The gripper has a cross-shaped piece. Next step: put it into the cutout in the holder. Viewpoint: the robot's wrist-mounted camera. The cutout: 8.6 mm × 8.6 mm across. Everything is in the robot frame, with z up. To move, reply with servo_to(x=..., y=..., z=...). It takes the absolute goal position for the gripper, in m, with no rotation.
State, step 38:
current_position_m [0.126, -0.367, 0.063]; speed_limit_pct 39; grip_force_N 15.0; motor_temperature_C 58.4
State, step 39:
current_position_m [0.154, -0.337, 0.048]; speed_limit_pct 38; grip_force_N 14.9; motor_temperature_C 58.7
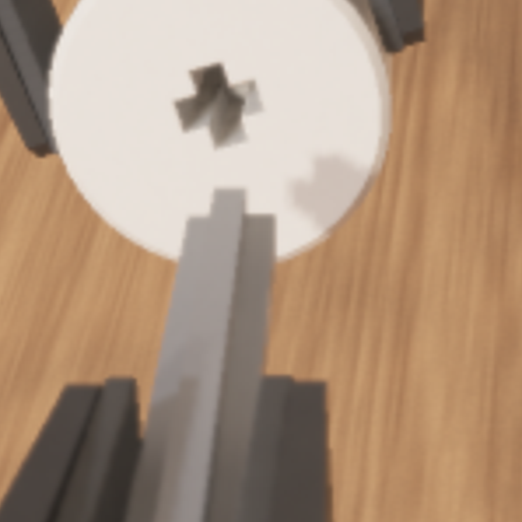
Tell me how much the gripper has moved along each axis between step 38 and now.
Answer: [0.028, 0.030, -0.015]
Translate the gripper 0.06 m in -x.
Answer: servo_to(x=0.094, y=-0.337, z=0.048)
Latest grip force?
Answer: 14.9 N
